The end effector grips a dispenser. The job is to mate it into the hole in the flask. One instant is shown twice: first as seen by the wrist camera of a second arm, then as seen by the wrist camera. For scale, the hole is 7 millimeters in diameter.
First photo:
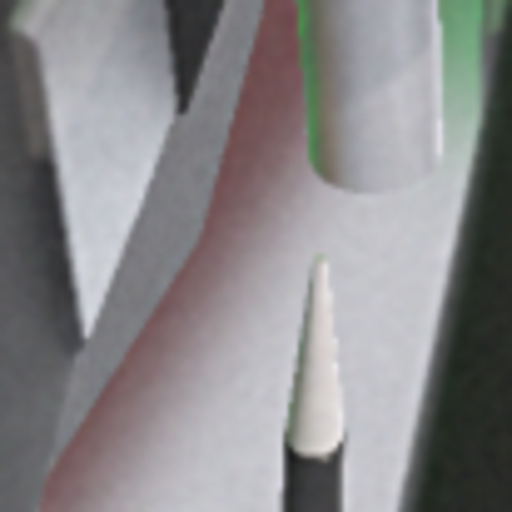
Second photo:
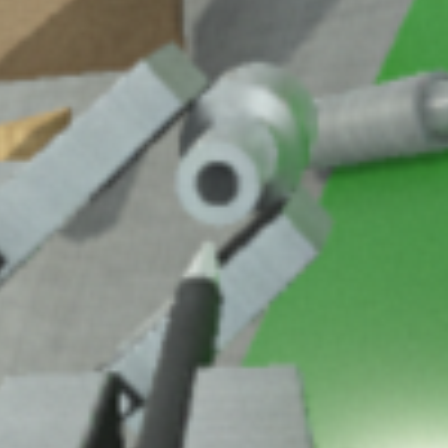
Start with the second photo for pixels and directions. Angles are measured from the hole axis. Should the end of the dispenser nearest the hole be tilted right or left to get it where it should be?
right
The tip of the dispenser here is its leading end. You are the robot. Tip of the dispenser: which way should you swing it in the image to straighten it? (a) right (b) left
a
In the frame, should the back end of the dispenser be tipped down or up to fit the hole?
up
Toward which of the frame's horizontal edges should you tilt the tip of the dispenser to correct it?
Toward the bottom edge
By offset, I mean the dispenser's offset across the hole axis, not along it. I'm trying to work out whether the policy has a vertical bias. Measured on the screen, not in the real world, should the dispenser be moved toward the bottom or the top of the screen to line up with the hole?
Top
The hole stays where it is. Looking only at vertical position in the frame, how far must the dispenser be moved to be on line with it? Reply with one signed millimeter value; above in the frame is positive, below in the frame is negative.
+7.1 mm
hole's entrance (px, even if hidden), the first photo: x=375, y=149
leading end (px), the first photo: x=319, y=257
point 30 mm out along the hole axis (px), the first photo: x=387, y=377
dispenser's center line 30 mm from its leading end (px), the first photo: x=313, y=462
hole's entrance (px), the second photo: x=217, y=183
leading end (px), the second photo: x=209, y=245
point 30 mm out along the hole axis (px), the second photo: x=183, y=229
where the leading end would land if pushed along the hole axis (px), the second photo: x=218, y=230
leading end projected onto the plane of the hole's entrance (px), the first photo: x=313, y=183
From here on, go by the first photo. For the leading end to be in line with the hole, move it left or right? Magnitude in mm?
right, 5.9 mm
